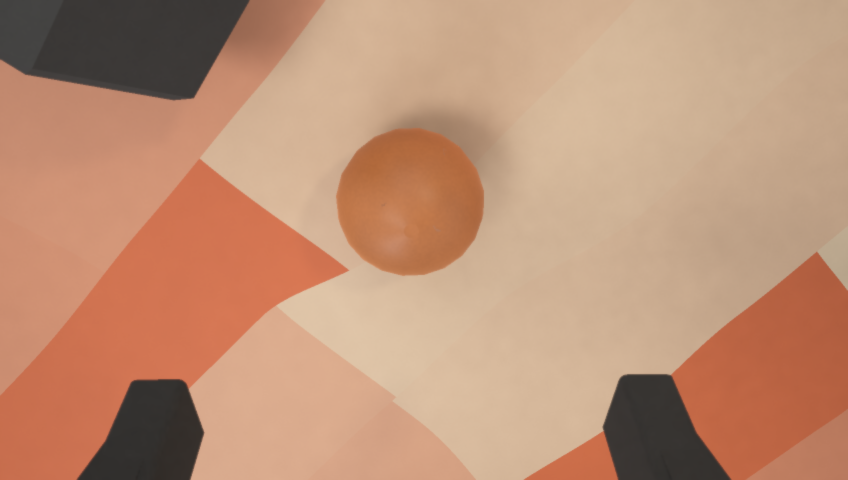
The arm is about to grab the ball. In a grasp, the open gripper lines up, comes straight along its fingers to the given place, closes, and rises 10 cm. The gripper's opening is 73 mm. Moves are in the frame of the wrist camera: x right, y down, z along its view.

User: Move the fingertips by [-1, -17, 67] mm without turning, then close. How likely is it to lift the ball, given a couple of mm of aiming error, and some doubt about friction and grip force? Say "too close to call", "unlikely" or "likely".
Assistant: unlikely

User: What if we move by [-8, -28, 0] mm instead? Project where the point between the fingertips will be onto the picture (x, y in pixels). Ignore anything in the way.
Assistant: [358, 248]

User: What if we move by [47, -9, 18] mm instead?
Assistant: [634, 337]
